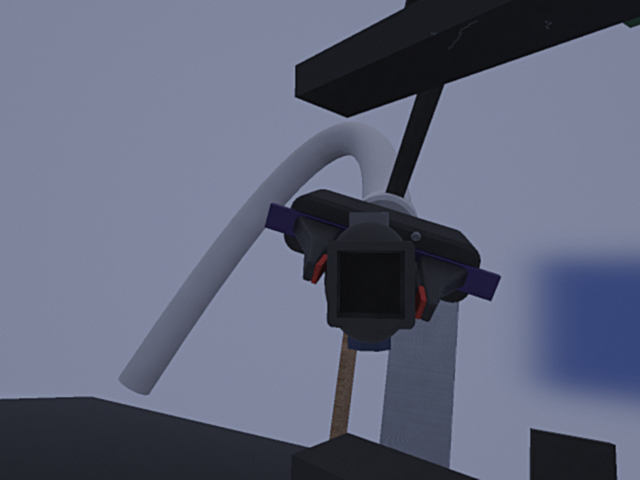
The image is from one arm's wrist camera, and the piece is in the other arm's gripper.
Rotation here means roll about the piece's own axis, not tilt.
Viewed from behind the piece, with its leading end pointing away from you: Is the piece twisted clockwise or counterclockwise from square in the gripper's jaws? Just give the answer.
clockwise
